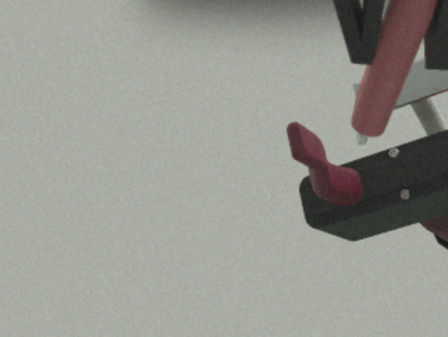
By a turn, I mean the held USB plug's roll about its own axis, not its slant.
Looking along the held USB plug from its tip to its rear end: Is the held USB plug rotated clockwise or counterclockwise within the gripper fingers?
counterclockwise

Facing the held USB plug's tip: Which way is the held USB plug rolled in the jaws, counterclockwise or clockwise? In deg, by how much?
counterclockwise, 8°
